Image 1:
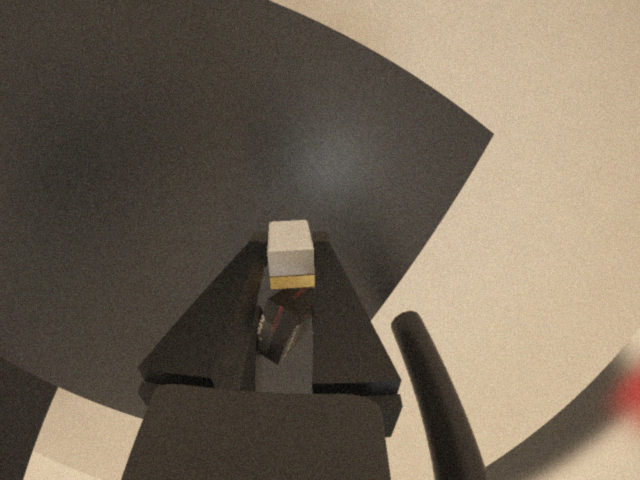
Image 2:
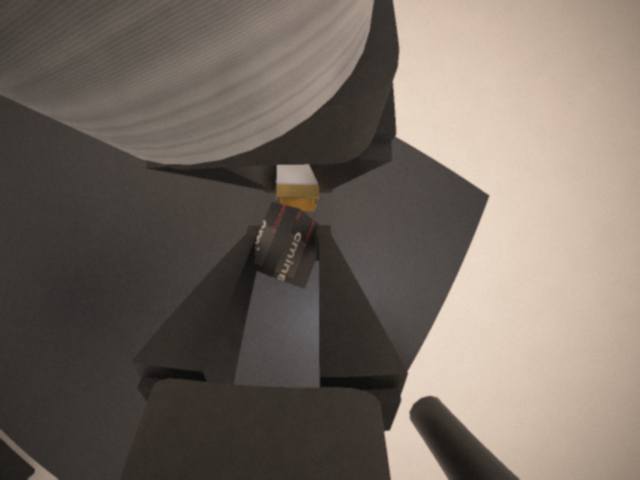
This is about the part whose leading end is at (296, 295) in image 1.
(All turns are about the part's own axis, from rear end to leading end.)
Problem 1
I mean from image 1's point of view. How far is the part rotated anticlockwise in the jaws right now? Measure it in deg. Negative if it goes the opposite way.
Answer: -26

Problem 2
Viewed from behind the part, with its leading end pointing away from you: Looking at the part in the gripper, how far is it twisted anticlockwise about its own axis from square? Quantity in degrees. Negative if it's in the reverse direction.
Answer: 26
